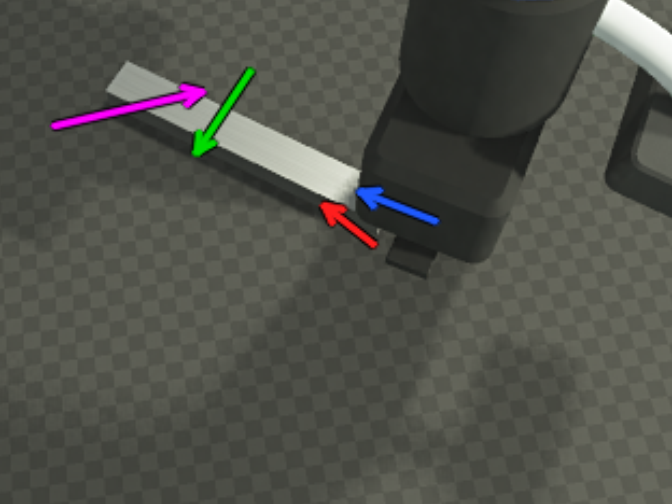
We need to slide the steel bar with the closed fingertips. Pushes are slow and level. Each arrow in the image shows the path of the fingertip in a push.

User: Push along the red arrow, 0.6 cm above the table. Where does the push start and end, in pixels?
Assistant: From (373, 244) to (324, 205)

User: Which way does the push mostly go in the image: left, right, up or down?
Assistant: left

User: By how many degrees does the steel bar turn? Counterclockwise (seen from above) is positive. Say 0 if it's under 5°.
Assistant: 0
